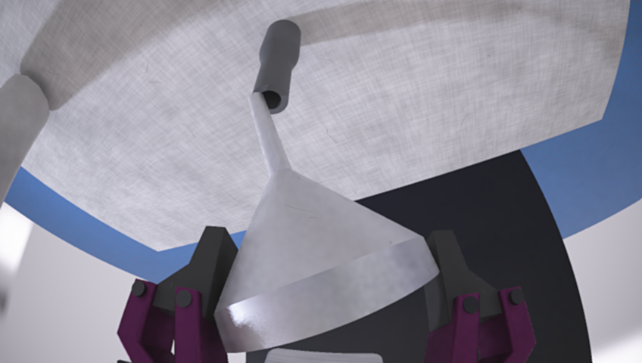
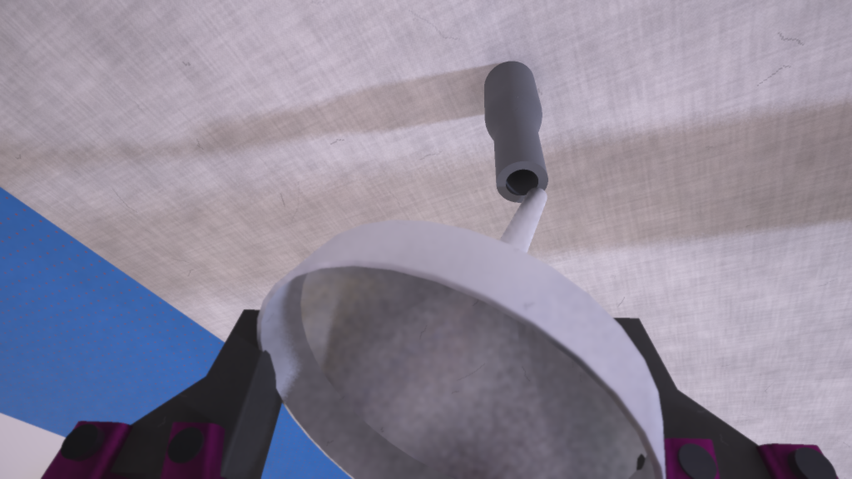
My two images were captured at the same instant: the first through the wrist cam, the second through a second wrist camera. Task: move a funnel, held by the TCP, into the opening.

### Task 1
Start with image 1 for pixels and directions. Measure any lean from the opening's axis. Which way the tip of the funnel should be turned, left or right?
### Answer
It should be turned to the right.

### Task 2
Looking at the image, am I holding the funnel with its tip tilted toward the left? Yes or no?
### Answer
Yes

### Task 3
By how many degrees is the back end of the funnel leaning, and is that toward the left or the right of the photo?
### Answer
21°, toward the right.

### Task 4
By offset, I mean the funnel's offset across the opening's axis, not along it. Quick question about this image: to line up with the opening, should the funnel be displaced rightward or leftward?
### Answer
It should be displaced rightward.

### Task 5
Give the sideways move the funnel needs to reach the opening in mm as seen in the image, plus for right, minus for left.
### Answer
+5.8 mm

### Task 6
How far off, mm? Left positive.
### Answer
5.8 mm

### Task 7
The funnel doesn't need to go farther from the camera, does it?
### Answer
Yes, it does.

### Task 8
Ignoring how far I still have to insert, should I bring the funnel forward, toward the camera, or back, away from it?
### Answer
I should bring it back.

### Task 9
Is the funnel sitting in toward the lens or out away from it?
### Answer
in

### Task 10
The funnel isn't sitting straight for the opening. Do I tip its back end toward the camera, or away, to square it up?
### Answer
Toward

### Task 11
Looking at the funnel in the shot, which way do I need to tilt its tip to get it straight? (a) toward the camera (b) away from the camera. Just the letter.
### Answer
b

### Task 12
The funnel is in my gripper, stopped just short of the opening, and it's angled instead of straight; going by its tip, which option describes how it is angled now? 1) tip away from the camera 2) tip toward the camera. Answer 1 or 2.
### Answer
2
